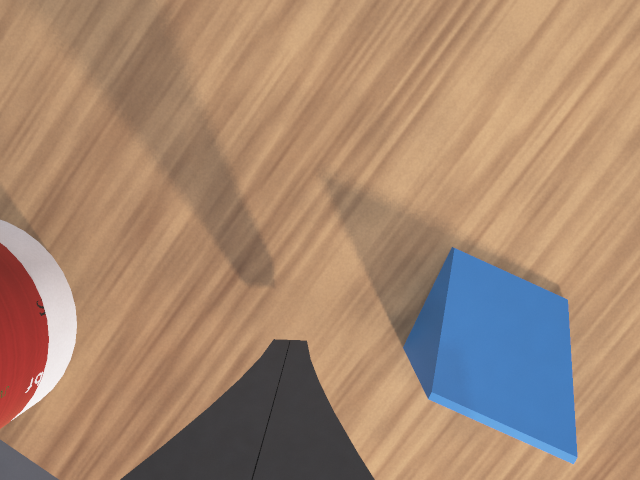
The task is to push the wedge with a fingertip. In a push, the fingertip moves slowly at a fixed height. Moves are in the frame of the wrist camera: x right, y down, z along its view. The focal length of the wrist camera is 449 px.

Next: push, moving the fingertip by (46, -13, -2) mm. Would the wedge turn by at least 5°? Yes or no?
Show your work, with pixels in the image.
The push goes from (290, 347) to (446, 306).
In the image, it goes mostly right.
The center of mass is at (489, 350).
The push's line passes above the center of mass.
Pushing right, above the center of mass, turns it clockwise.
Answer: Yes

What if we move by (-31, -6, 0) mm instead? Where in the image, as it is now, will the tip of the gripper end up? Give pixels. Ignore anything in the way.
(184, 327)
